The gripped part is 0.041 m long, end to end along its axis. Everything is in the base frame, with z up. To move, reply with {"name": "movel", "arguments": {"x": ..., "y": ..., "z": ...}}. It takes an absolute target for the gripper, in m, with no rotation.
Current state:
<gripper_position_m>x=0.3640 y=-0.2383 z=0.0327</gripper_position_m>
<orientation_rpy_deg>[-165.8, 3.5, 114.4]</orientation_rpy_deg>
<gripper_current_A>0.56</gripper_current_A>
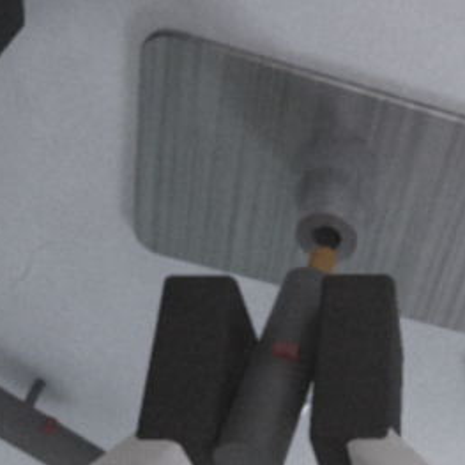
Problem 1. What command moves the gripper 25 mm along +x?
{"name": "movel", "arguments": {"x": 0.3890, "y": -0.2383, "z": 0.0327}}
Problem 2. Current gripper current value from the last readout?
0.56 A
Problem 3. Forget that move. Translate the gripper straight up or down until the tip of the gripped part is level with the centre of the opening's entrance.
{"name": "movel", "arguments": {"x": 0.3640, "y": -0.2383, "z": 0.0324}}
